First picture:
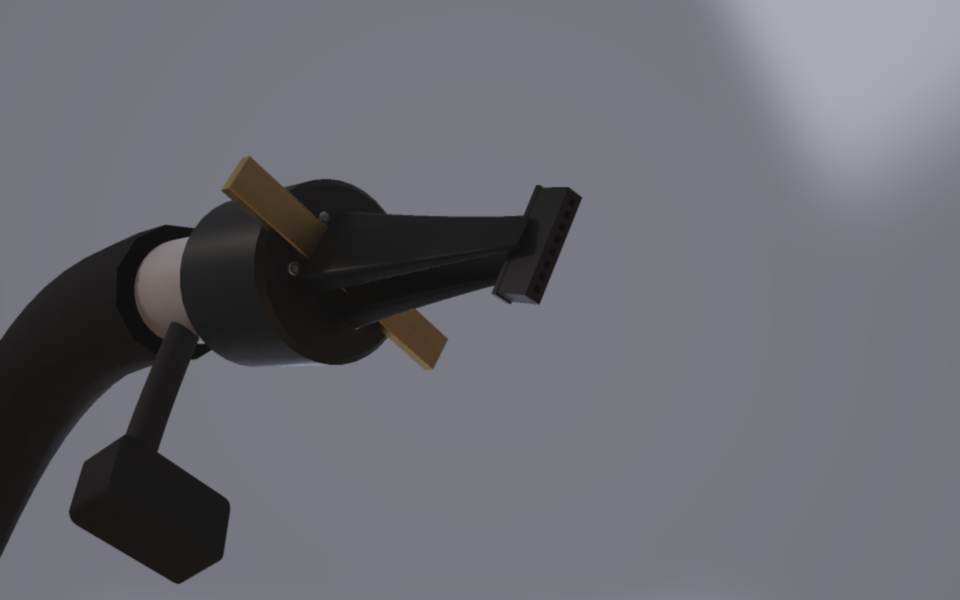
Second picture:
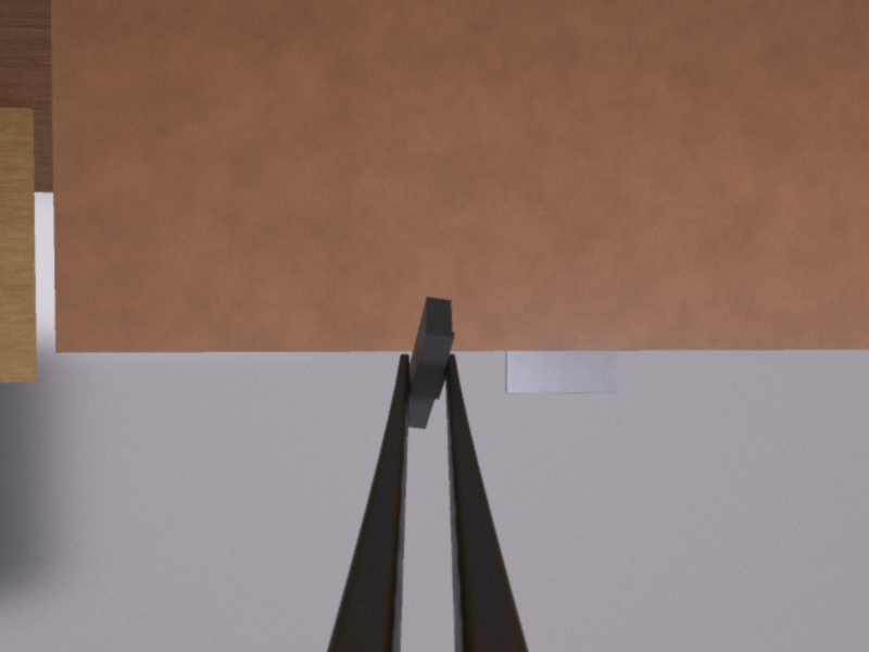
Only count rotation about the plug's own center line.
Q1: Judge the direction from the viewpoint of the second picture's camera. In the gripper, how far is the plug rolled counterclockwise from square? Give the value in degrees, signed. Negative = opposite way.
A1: -11
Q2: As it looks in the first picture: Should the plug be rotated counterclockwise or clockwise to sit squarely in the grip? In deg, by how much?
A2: clockwise, 11°
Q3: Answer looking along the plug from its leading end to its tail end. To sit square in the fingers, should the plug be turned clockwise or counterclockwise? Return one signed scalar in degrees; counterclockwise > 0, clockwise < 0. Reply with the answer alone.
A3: -11
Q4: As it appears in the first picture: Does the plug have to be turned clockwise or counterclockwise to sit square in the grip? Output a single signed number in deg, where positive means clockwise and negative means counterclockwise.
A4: 11
